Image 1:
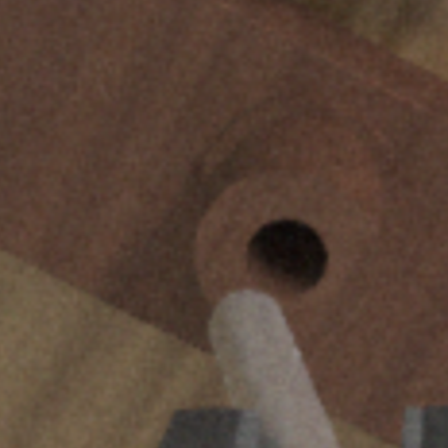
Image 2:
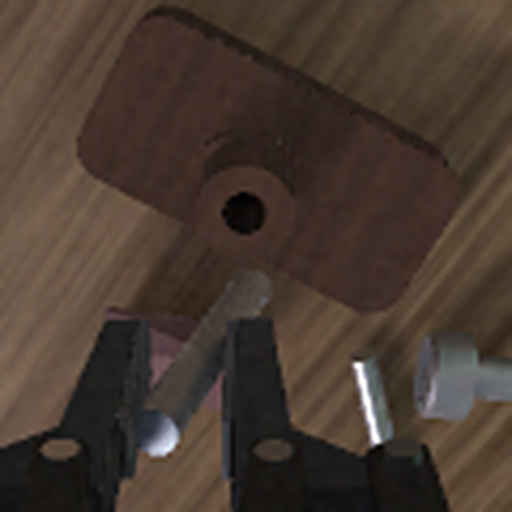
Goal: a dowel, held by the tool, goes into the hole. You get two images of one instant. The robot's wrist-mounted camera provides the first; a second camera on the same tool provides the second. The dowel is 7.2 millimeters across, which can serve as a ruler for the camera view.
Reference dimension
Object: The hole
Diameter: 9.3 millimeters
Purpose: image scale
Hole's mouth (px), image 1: [286, 257]
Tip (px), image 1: [245, 324]
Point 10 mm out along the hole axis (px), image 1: [279, 291]
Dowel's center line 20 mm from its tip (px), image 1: [280, 417]
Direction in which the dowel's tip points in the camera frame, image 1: [-0.24, -0.29, 0.93]
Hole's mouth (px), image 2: [244, 213]
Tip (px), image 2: [252, 286]
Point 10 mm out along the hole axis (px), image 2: [244, 230]
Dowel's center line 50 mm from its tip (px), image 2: [162, 418]
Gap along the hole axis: 2.84 cm
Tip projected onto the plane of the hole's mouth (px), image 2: [252, 231]
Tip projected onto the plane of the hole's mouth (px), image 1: [272, 224]

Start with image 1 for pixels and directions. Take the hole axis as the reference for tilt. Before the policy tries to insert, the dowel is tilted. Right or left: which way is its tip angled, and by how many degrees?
Left, 14 degrees

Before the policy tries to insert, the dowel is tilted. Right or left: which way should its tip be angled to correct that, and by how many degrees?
Right, 14 degrees

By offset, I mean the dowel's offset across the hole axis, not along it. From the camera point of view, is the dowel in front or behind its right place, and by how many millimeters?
In front, 3.5 mm

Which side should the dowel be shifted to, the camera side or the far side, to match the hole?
The far side, 3.5 mm.

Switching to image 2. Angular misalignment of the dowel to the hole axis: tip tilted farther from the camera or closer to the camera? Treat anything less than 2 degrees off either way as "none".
none
